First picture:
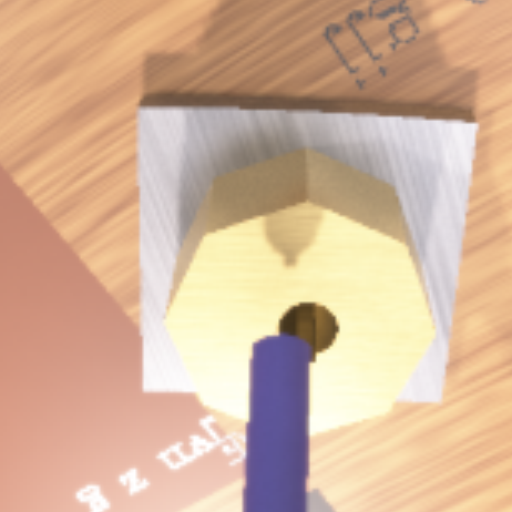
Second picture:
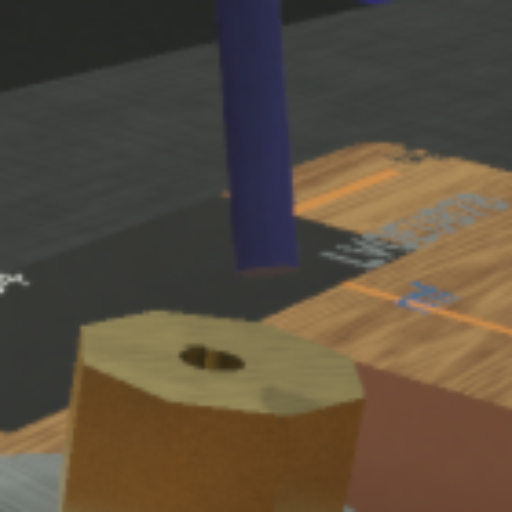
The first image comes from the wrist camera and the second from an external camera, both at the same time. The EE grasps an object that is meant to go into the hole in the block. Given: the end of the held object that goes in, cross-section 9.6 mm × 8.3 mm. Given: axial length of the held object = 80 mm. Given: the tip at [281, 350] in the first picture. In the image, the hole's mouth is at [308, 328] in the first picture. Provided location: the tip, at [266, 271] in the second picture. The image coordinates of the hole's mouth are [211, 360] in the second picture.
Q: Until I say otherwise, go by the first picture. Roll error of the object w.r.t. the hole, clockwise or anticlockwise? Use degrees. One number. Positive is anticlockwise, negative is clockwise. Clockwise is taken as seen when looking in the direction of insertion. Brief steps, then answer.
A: Across its tip, its midline runs from [250, 350] to [311, 351]
Matched to the hole, that would run from [250, 349] to [311, 352]
So it's rolled about 2° anticlockwise
=> +2

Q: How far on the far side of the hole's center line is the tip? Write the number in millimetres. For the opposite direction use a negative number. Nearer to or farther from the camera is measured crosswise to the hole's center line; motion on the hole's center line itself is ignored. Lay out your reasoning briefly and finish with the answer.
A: The first picture: tip at [281, 350], hole at [308, 328]
The second picture: tip at [266, 271], hole at [211, 360]
Let g be the gap along the axis, d the offset away from the first picture's camera, and s the offset to the right in the first picture
s ≈ -3.8 mm
In the first picture it looks 3.0 mm out along the axis: 0.46 g + 0.89 d + 0.02 s = 3.0
In the second picture it looks 12.4 mm out along the axis: 0.95 g + 0.27 d - 0.17 s = 12.4
Solving: g = 13.4 mm, d = -3.4 mm
=> -3.4

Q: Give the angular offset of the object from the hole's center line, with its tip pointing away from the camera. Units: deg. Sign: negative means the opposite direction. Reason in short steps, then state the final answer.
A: If it were straight, the object would be seen about 29° from end-on
It's seen about 57° from end-on
Its tail end leans 57 - 29 = 28° further from the camera, so its tip points nearer to the camera
=> -28
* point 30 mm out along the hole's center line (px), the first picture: [310, 438]
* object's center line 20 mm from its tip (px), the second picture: [255, 119]
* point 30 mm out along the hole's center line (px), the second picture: [248, 140]
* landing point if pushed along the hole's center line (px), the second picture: [250, 368]
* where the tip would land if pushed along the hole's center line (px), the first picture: [281, 307]
